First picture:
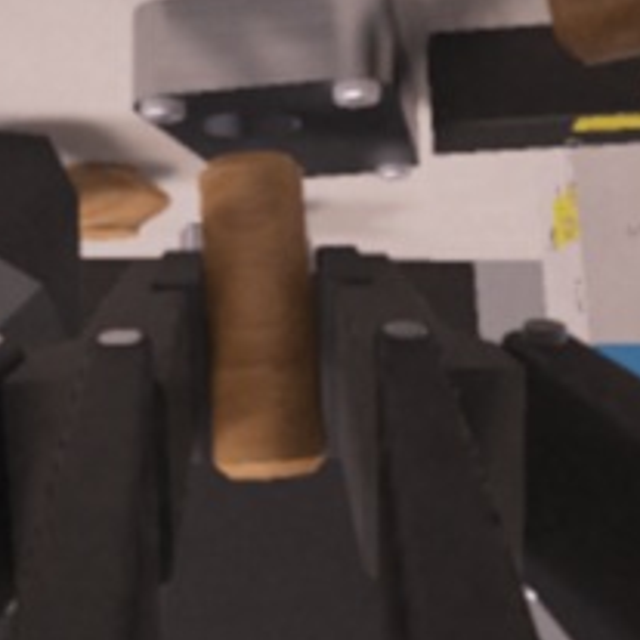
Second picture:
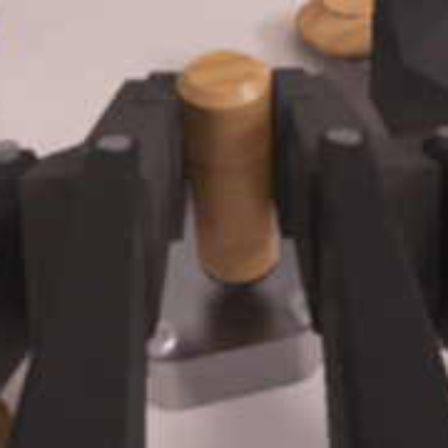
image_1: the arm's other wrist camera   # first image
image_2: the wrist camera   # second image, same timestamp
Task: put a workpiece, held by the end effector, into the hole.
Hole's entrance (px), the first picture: [249, 125]
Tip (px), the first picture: [249, 161]
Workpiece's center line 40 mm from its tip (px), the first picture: [268, 427]
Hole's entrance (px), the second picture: [237, 255]
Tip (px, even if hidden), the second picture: [238, 256]
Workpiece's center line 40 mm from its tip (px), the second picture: [224, 99]
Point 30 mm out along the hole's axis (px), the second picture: [234, 147]
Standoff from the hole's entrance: 7.5 mm
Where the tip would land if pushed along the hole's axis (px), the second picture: [238, 281]
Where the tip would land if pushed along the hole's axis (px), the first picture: [248, 114]
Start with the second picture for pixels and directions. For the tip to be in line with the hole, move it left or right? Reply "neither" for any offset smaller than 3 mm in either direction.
neither
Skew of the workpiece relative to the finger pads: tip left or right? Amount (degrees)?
Right, 3°
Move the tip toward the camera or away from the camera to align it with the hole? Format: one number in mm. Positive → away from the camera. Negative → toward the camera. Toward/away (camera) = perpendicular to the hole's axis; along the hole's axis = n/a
7.0
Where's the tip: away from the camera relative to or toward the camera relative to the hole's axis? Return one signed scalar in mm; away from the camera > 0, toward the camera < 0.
-7.0
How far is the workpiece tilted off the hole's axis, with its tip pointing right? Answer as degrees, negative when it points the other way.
3
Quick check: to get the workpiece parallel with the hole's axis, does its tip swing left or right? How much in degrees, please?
Left, 3°
